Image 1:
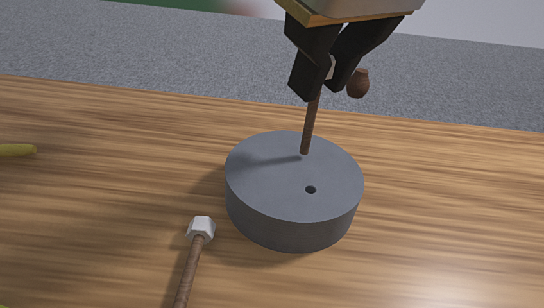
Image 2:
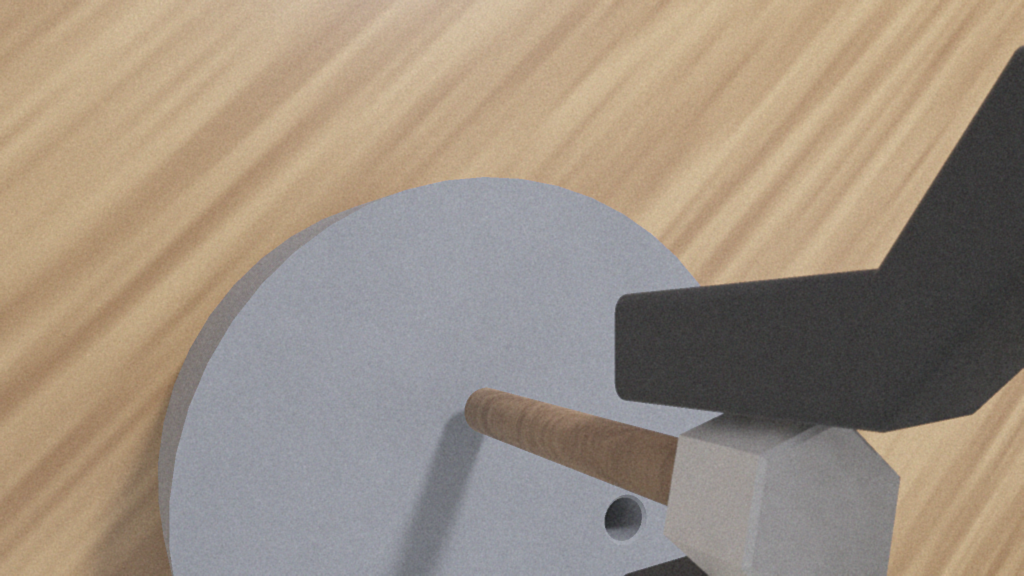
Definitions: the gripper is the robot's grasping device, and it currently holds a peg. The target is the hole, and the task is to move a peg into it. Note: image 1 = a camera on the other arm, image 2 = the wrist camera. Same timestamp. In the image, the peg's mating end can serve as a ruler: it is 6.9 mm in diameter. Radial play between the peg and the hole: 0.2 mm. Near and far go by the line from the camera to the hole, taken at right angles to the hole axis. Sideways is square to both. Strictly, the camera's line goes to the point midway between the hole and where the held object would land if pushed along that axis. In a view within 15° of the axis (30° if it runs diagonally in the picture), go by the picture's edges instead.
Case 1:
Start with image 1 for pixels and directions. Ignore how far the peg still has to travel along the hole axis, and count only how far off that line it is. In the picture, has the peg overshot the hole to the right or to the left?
It has overshot to the left.

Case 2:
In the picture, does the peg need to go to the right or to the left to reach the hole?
It needs to go to the right.

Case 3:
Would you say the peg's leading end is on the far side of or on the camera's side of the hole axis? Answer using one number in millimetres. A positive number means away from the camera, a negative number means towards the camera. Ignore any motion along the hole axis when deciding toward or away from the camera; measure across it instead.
32.7

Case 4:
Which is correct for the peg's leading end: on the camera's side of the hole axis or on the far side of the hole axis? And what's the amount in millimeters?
Far side, 32.7 mm
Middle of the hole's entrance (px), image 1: [310, 189]
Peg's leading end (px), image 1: [303, 152]
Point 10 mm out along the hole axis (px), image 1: [313, 177]
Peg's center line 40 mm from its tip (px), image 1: [313, 103]
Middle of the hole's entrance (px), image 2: [625, 519]
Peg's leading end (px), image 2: [485, 410]
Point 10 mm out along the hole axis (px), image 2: [658, 534]
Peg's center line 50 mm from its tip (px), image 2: [675, 472]
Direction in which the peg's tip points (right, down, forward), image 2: [-0.41, 0.00, 0.91]
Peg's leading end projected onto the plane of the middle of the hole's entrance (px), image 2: [473, 406]
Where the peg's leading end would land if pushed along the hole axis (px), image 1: [302, 157]

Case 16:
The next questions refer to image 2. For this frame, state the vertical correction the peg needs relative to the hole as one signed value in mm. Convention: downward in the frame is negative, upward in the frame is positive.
-7.8 mm

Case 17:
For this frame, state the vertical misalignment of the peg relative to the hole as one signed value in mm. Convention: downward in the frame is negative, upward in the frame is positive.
+7.8 mm
